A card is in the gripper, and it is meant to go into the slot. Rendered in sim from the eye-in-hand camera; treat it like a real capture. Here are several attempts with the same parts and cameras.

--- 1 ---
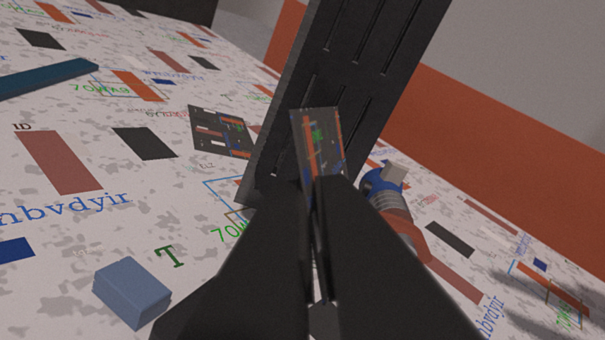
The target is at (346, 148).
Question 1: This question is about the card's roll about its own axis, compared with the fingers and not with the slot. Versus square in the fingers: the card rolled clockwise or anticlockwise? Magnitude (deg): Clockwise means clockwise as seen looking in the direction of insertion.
Anticlockwise, 2 degrees
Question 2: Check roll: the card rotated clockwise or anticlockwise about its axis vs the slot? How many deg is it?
Anticlockwise, 34 degrees
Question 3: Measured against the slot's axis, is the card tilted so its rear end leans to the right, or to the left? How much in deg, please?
Left, 8 degrees
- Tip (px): (345, 161)
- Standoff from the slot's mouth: 8.6 mm

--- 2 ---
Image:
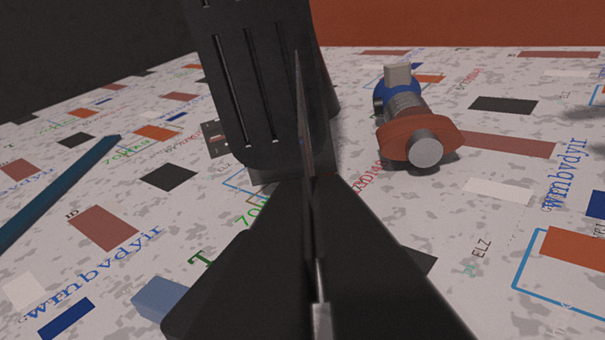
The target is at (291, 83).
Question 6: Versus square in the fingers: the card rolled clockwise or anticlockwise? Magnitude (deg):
0 degrees
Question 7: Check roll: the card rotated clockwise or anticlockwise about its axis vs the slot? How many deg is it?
Clockwise, 3 degrees
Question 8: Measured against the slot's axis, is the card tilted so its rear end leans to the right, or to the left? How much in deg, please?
0 degrees
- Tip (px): (304, 108)
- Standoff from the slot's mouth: 8.9 mm

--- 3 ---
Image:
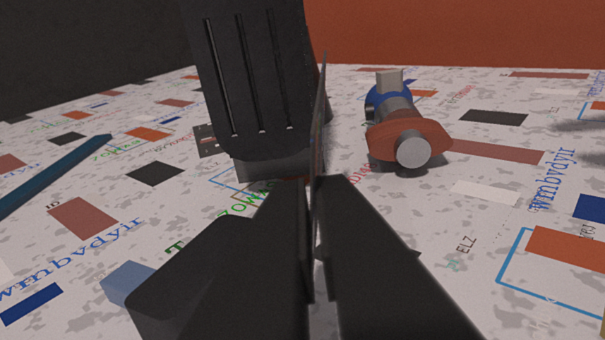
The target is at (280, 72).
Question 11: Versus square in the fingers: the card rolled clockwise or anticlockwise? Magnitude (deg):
Clockwise, 8 degrees
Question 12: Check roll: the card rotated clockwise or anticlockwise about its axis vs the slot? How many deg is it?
Clockwise, 8 degrees
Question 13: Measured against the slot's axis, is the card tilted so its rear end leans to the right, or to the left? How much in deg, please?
Left, 6 degrees
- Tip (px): (323, 109)
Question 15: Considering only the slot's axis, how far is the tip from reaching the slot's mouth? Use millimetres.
Unclear when looking along the axis: roughly 0 to 18 mm. A side view would settle it.

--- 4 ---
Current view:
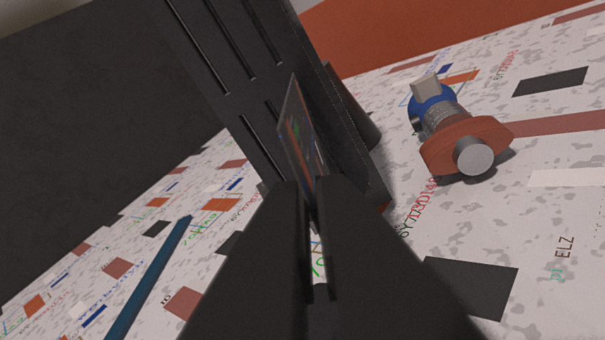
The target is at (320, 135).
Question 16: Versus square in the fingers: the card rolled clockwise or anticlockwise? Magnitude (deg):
Anticlockwise, 11 degrees
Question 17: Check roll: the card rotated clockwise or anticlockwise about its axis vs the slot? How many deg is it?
Clockwise, 10 degrees
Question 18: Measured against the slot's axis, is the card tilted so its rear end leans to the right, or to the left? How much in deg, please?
Left, 1 degree
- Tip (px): (312, 127)
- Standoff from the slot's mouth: 4.0 mm

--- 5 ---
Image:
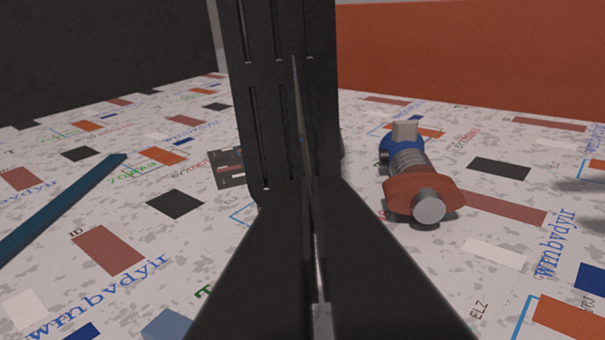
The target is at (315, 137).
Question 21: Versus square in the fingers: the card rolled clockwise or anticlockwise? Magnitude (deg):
0 degrees
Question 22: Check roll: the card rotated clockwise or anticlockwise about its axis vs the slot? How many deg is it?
Anticlockwise, 4 degrees
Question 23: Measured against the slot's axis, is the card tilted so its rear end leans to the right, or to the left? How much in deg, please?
Right, 2 degrees
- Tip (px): (301, 113)
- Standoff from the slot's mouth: 8.4 mm

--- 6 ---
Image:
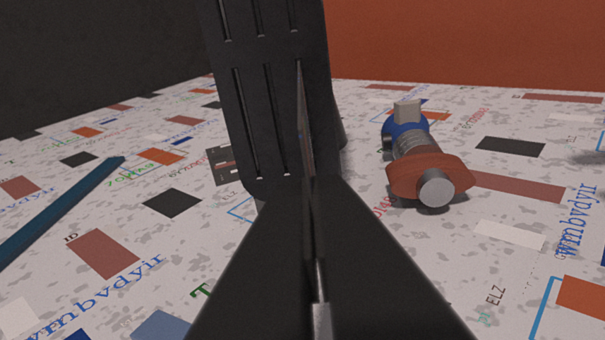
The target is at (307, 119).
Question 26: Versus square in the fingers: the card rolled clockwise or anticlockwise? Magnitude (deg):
0 degrees
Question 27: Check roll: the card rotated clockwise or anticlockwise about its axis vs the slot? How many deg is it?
0 degrees
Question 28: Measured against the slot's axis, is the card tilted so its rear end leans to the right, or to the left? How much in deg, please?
0 degrees
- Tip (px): (307, 119)
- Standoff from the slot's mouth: 0.1 mm

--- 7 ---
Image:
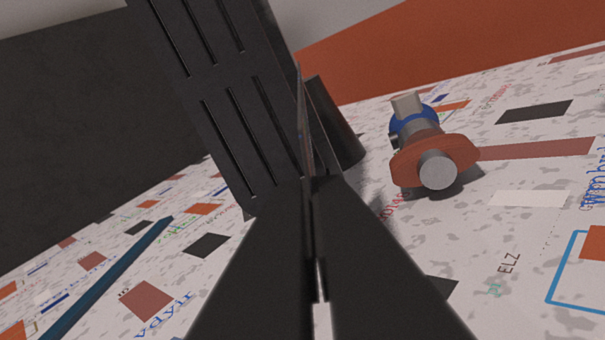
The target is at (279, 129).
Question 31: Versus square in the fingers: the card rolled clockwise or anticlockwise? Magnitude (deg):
0 degrees
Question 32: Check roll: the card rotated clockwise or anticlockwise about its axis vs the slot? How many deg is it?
Clockwise, 16 degrees
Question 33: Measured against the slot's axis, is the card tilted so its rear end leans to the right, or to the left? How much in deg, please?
Right, 5 degrees
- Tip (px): (307, 119)
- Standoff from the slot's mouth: 4.1 mm
